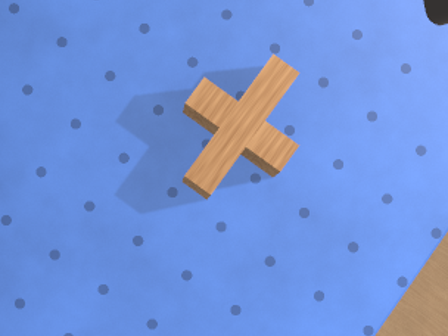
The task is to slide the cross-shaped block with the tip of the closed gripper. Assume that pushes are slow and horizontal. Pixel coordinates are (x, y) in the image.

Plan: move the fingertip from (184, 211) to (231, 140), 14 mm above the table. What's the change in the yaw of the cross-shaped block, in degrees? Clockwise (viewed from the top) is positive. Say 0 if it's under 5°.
0
